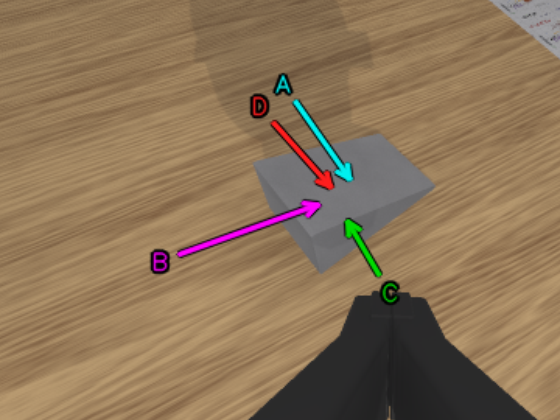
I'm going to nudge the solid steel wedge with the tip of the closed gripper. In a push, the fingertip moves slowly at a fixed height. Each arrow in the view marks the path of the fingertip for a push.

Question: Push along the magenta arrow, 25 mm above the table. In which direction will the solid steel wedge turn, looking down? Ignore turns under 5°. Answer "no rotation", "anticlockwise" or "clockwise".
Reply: anticlockwise

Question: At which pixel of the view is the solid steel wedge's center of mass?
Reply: [335, 195]

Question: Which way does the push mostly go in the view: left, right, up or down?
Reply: right

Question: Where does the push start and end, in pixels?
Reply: From [179, 254] to [317, 204]
